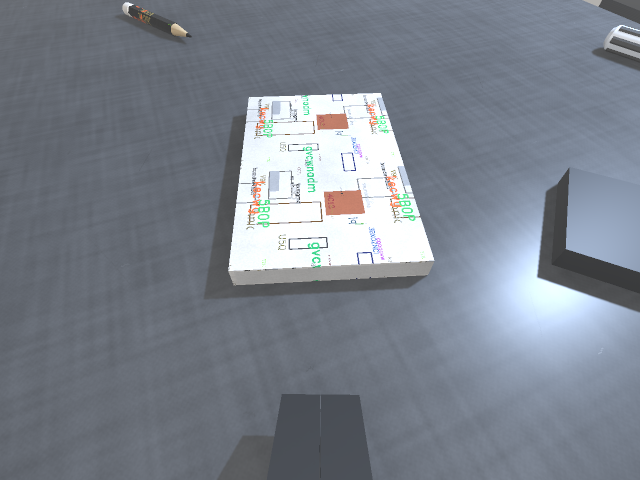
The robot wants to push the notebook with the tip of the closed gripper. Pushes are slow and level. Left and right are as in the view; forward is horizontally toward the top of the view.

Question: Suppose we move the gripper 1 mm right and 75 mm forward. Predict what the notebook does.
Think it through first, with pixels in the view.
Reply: The push goes from (320, 418) to (321, 238).
In the view, it goes mostly up.
The center of mass is at (321, 169).
The push's line passes through the center of mass.
Pushing up, through the center of mass, slides it with almost no turn.
Answer: It slides along with almost no turn.

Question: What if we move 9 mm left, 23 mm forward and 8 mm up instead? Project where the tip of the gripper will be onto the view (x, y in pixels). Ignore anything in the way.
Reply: (295, 340)

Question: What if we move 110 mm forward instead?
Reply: (320, 186)

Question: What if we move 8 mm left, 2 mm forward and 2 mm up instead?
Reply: (294, 410)
